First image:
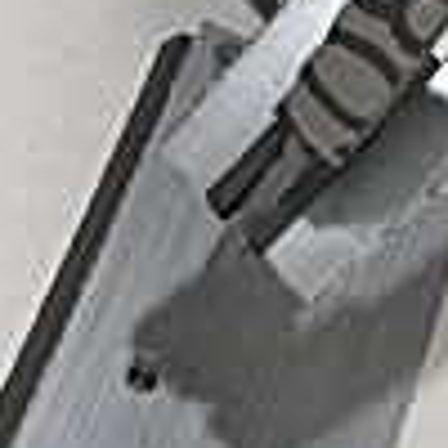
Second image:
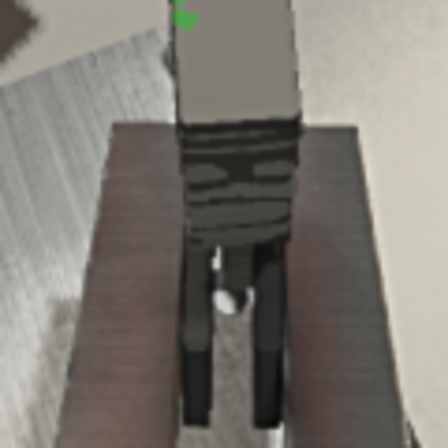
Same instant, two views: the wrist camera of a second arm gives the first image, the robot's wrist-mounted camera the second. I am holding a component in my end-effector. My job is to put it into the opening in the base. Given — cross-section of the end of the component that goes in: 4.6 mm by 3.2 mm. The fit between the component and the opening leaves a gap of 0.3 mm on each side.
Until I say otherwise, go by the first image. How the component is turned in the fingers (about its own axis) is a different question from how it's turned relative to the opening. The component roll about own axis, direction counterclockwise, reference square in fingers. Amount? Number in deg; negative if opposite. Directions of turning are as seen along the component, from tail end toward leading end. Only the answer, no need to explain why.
+5
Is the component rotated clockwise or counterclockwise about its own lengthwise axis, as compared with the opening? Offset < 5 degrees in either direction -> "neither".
Clockwise
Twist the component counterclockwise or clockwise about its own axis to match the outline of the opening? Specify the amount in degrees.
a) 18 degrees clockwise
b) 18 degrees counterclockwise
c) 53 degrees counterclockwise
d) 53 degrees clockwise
b
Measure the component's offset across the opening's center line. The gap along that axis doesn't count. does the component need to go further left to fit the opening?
yes
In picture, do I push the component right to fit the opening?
No
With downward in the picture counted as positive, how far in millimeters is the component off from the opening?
-3.9 mm
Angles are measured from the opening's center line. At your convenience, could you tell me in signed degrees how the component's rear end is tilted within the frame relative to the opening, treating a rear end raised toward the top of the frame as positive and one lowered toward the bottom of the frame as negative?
+6°
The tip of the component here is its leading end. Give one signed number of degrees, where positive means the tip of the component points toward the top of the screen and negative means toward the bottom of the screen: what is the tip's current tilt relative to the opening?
-6
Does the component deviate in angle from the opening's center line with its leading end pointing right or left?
Left
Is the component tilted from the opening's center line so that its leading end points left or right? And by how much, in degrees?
Left, 3 degrees
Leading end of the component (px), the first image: (218,267)
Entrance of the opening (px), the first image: (144,373)
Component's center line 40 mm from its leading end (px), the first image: (367,61)
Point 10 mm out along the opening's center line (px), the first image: (168,343)
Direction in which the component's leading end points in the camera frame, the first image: [-0.17, 0.56, 0.81]
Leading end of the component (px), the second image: (234,255)
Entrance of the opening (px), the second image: (228,290)
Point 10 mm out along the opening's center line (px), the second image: (224,260)
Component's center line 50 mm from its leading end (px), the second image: (234,108)
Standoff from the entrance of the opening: 0.0236 m
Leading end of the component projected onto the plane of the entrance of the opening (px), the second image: (242,326)
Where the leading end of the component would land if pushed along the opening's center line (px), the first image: (156,345)
